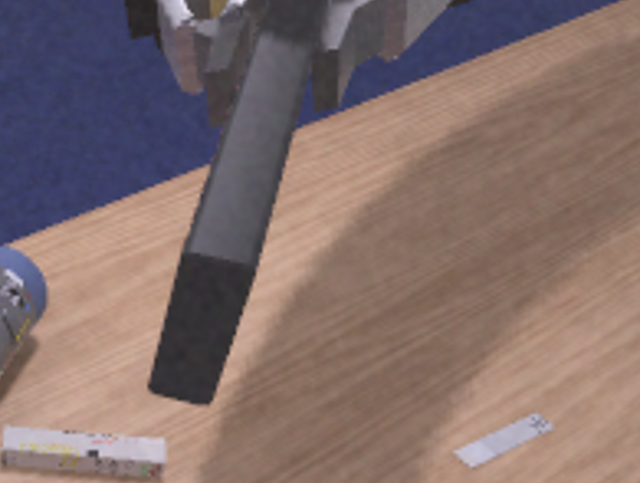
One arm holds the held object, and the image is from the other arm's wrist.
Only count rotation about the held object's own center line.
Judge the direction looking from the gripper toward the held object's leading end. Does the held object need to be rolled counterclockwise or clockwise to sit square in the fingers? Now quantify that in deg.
20° clockwise
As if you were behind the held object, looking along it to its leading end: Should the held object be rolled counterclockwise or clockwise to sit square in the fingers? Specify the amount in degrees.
20° clockwise
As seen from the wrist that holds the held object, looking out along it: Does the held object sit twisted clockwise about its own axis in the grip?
no
